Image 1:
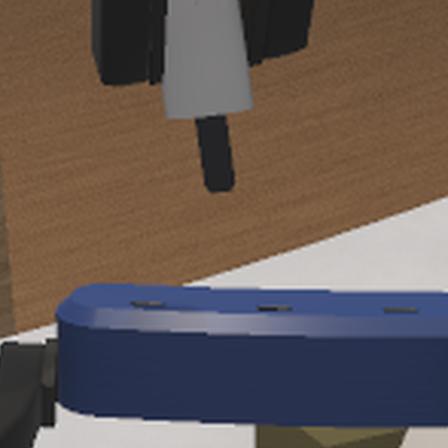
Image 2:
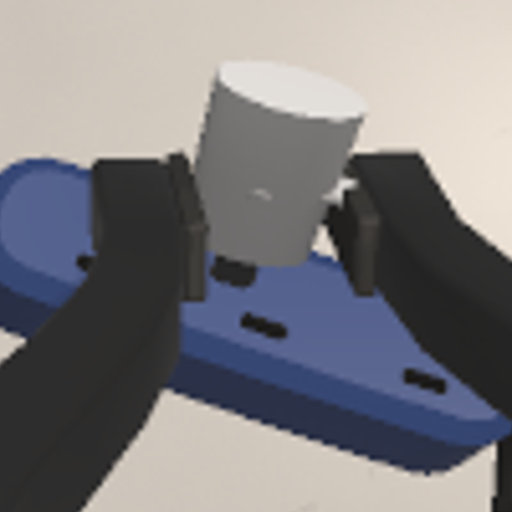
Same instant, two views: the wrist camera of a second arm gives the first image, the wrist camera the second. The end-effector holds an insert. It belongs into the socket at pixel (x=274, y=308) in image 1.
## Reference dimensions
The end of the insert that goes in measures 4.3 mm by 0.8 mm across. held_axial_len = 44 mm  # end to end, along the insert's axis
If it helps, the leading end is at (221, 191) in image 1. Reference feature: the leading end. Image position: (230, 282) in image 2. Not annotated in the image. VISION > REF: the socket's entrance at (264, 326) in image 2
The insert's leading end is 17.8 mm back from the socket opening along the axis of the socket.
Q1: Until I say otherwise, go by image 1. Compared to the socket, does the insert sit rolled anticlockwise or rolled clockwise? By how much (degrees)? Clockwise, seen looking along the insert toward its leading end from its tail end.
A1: Unclear from this view: somewhere between 12.0 degrees clockwise and 19.0 degrees anticlockwise. A closer look or another angle would help.
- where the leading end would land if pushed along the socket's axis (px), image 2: (185, 333)

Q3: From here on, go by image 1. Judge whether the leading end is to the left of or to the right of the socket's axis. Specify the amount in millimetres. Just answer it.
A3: left, 7.6 mm

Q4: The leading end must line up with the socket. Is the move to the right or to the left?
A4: right
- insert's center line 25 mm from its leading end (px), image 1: (194, 9)
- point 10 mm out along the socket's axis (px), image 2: (291, 299)
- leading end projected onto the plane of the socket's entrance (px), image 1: (219, 315)

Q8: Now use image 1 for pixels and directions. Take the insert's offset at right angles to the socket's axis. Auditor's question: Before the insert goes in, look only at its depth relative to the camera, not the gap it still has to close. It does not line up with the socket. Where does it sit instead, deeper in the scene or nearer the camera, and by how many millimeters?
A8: Nearer the camera, 3.0 mm

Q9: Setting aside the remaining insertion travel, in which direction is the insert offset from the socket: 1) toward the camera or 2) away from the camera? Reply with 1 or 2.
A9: 1
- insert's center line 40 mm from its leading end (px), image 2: (285, 110)
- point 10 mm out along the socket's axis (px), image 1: (275, 240)

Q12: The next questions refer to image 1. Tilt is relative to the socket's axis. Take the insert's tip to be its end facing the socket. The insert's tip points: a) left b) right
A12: b

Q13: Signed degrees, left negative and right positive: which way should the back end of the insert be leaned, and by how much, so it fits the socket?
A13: +8.4°

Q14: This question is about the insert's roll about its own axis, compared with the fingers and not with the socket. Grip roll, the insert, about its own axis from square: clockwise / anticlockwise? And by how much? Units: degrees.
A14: Hard to tell from this view: somewhere between 30.0 degrees clockwise and 1.0 degrees anticlockwise. I'd look again from closer, or from another side.
